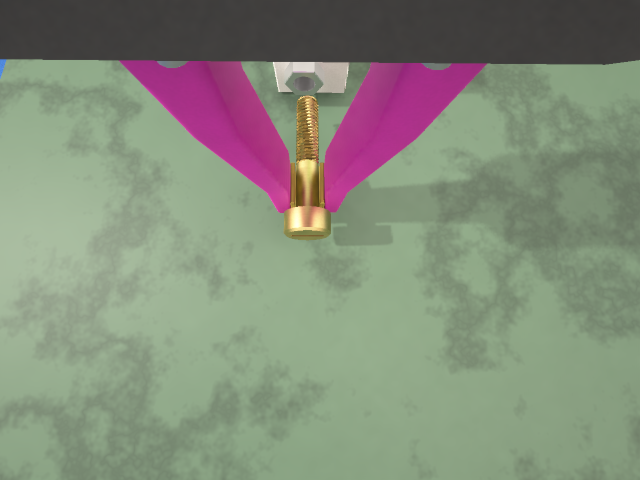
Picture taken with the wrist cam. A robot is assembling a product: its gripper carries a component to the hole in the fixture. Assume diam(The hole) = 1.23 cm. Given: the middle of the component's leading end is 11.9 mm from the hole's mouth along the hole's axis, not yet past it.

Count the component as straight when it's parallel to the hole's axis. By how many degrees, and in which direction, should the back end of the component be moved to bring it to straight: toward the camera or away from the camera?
6°, away from the camera
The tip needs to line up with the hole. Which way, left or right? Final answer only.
left
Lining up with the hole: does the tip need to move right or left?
left
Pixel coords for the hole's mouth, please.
(304, 84)
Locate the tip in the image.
(307, 102)
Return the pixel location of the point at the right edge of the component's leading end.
(317, 102)
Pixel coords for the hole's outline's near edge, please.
(304, 76)
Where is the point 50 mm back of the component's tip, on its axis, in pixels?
(307, 187)
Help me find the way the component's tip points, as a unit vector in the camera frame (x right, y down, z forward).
[-0.01, -0.97, 0.26]
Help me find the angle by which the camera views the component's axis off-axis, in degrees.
51°
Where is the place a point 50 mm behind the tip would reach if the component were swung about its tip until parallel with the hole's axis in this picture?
(306, 190)
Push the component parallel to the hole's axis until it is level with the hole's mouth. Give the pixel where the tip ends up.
(307, 83)
